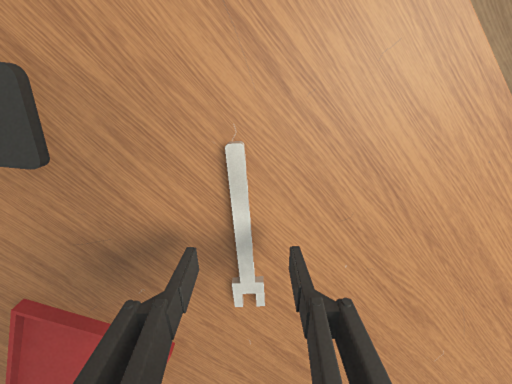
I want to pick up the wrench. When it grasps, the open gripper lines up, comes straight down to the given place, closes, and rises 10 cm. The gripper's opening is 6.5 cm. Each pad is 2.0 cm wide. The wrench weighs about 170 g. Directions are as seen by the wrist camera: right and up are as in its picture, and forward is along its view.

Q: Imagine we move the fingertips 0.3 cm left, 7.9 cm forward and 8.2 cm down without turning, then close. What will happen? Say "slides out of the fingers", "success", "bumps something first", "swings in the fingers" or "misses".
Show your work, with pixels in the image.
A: Open fingertips: (213, 315) and (275, 314)
Their height above the table: 0.8 cm
Way in: clear.
Between the pads: nothing. They close 0.2 cm to the side of it.
Answer: misses

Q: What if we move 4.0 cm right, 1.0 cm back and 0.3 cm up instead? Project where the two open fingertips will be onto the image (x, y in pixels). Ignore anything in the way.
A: (253, 258) and (351, 257)

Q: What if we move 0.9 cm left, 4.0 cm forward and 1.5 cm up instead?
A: (199, 228) and (272, 228)

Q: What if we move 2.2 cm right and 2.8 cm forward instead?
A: (232, 248) and (310, 248)

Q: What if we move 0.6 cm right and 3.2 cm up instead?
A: (205, 213) and (297, 212)

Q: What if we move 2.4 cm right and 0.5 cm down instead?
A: (231, 265) and (322, 264)

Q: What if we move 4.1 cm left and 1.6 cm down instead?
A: (140, 281) and (231, 280)
